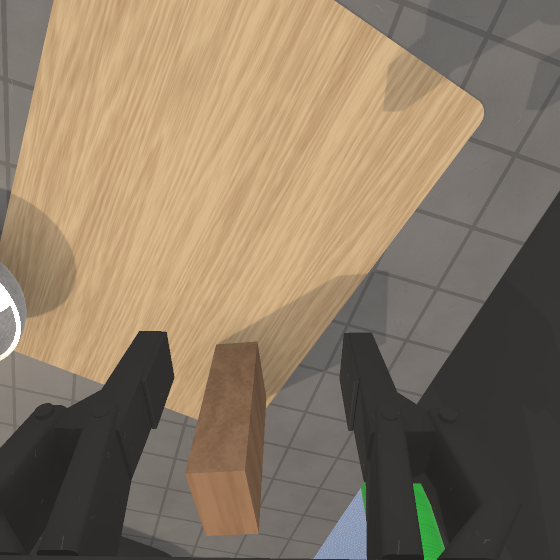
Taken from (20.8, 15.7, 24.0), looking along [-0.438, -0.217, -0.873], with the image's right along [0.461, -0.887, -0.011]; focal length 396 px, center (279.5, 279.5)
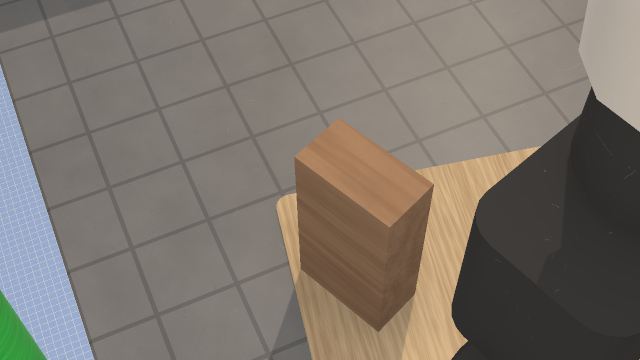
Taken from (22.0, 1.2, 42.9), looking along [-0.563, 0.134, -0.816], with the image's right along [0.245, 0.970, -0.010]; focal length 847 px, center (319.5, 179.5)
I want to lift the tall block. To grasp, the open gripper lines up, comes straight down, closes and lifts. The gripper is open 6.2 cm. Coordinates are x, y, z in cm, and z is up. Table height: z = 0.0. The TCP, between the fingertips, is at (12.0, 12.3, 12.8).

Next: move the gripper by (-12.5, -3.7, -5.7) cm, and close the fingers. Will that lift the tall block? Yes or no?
Yes
